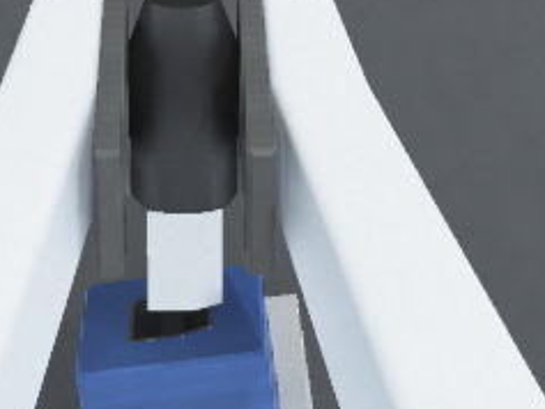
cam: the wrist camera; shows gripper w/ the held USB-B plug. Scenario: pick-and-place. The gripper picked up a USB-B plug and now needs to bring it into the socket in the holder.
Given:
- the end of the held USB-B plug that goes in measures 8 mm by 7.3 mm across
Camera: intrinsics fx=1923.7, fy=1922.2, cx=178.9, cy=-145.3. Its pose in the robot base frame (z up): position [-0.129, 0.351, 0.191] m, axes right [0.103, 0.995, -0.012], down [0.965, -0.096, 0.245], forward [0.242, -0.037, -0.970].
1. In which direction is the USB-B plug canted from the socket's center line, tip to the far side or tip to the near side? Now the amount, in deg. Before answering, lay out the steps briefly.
If it were straight, the USB-B plug would be seen about 64° from end-on
It's seen about 54° from end-on
Its back end leans 64 - 54 = 10° to the near side, so its tip points to the far side
=> 10 degrees to the far side
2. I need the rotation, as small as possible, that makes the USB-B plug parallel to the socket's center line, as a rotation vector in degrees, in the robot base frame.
[0, -9, 8]
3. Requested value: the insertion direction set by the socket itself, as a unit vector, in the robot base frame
[1.00, 0.04, 0.00]
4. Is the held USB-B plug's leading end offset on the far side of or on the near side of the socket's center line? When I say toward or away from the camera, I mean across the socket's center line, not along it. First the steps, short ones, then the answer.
Tip at (185, 288), socket at (171, 316)
Gap along the axis ≈ 4.5 mm
Pushed straight in, it lands at (191, 328)
Its miss has a component of 15.5 px to the near side
Scale that way ≈ 4.63 px/mm
Offset = 15.5 / 4.63 = 3.3 mm
=> Near side
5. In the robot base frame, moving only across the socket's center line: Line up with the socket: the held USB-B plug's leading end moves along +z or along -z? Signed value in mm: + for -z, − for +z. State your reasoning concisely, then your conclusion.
Move right ≈ -1.9 mm, along [-0.04, 1.00, -0.09]
Move to the far side ≈ 3.3 mm, along [0.00, -0.09, -1.00]
z: -1.9 × -0.09 + 3.3 × -1.0 = -3.1 mm
=> 3.1
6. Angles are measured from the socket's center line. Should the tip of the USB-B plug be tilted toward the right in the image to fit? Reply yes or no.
yes
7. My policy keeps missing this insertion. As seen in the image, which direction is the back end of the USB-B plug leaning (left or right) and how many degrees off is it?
Right, 7 degrees
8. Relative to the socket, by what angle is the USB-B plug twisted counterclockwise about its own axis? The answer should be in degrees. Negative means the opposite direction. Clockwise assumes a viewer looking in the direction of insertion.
0
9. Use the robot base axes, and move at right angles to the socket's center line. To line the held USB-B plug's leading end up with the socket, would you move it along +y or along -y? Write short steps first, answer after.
Move right ≈ -1.9 mm, along [-0.04, 1.00, -0.09]
Move to the far side ≈ 3.3 mm, along [0.00, -0.09, -1.00]
y: -1.9 × 1.0 + 3.3 × -0.09 = -2.2 mm
=> -y
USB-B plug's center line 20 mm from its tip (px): (183, 116)
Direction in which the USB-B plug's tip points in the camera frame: [0.01, 0.92, 0.39]
